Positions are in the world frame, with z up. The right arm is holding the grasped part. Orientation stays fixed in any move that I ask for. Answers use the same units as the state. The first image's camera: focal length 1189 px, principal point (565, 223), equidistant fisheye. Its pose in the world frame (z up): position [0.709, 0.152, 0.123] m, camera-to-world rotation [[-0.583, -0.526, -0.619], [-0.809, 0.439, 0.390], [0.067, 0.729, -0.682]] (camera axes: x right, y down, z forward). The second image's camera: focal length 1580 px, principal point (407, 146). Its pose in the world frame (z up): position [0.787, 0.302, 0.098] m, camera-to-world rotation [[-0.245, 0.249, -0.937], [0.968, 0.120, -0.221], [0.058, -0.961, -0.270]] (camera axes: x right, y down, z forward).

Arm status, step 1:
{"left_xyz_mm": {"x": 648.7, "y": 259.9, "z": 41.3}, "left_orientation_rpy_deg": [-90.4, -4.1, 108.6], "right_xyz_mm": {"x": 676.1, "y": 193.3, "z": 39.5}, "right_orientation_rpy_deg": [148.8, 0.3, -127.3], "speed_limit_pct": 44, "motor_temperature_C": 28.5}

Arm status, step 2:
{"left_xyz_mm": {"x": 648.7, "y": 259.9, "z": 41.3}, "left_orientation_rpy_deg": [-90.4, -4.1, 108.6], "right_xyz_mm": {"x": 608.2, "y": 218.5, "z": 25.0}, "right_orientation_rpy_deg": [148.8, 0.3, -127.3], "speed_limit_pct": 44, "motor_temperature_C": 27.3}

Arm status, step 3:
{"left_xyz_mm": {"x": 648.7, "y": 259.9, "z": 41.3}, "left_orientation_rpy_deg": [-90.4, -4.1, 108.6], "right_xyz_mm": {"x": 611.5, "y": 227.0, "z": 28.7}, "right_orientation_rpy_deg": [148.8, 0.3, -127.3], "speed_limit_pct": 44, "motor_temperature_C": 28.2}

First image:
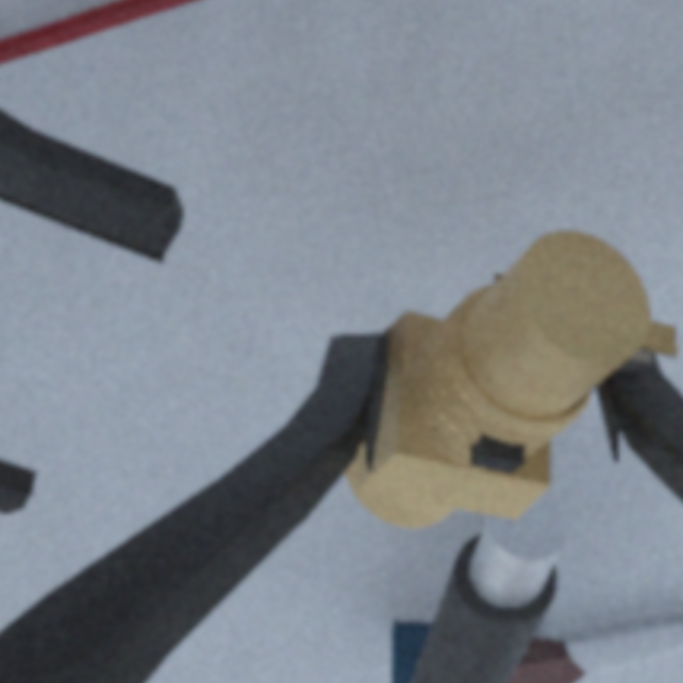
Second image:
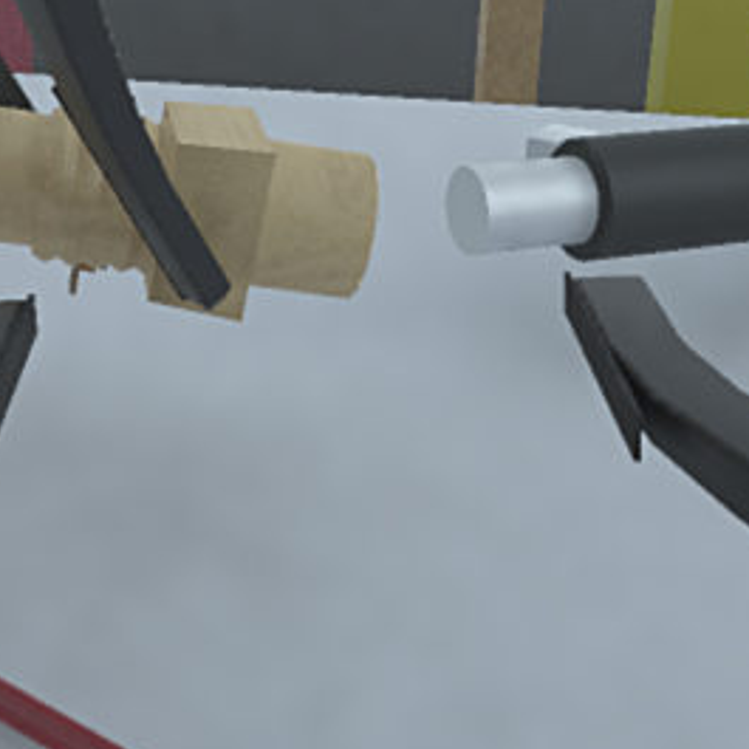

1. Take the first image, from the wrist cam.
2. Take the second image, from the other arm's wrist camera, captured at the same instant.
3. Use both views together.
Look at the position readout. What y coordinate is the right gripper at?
227.0
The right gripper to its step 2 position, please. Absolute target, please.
{"x": 608.2, "y": 218.5, "z": 25.0}
